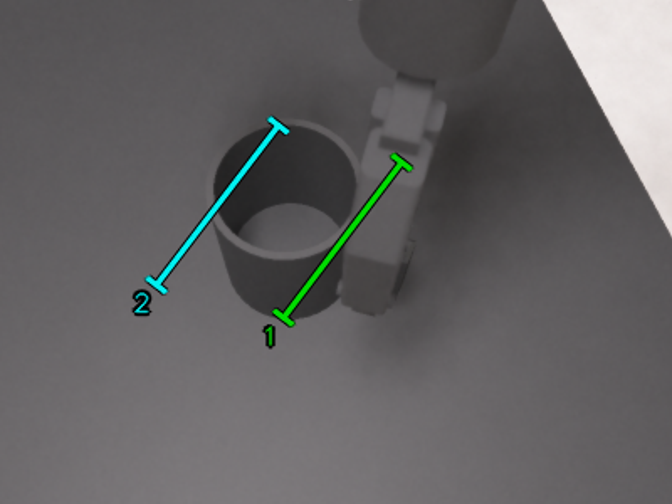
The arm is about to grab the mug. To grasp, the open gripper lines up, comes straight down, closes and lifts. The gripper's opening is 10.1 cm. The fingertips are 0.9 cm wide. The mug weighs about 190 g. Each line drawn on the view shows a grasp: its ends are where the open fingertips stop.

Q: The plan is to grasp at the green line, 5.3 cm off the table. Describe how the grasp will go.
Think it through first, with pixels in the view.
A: Open fingertips: (283, 317) and (401, 162)
Way in: clear.
The fingers overlap it by 3.3 cm from their tips.
Width at the pads: 3.1 cm
Once gripped, the pads press on it head-on.
Weight: about 190 g
Center of mass: (299, 235), 2.3 cm horizontally from the middle of where it's gripped
The pads can hold that.
Answer: It's held firmly, and lifts cleanly.
